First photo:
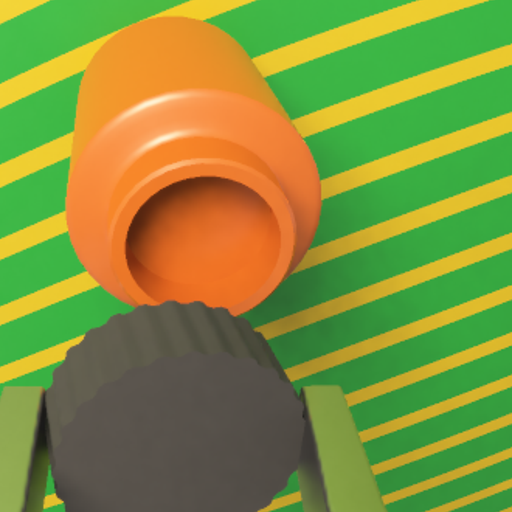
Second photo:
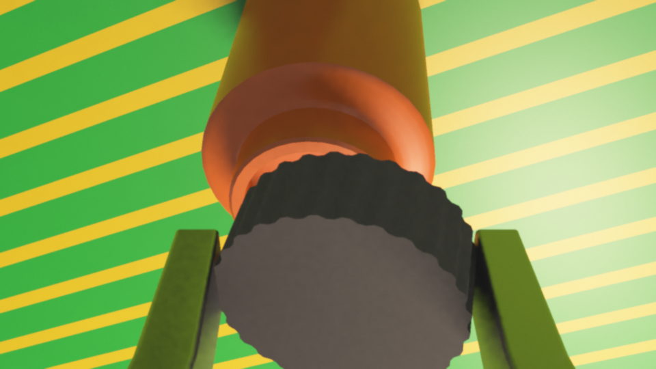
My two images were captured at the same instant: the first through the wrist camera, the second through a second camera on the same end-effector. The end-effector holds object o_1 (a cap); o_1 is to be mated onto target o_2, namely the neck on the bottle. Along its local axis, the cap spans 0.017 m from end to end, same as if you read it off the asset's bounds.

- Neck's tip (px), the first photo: (203, 248)
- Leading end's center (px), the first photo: (164, 404)
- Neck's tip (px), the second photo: (313, 208)
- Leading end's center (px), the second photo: (354, 246)
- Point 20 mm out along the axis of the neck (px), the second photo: (307, 265)
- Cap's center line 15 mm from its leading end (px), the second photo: (340, 302)
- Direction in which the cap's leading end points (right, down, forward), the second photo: [0.20, -0.65, 0.73]
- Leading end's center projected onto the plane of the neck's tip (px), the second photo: (358, 152)
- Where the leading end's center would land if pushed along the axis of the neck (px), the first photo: (155, 315)
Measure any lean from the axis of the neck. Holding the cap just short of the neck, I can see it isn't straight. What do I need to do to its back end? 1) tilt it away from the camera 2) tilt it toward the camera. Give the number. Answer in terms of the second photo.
2
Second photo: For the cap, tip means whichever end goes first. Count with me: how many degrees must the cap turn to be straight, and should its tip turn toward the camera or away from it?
3 degrees, away from the camera.
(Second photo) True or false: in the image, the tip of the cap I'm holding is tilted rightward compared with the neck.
True
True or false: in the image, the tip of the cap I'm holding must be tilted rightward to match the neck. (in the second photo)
False
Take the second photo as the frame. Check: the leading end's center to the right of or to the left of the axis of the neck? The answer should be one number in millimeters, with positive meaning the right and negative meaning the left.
9.9
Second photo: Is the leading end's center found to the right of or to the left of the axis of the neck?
Right
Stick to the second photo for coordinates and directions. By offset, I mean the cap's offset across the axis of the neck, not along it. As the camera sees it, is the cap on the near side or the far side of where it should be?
the near side
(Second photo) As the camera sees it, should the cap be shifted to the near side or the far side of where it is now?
the far side
